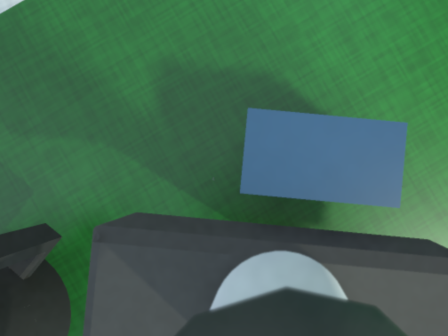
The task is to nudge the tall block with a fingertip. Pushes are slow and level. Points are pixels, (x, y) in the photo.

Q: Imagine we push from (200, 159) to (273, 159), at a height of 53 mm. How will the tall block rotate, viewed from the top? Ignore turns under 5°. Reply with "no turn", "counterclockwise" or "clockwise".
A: no turn
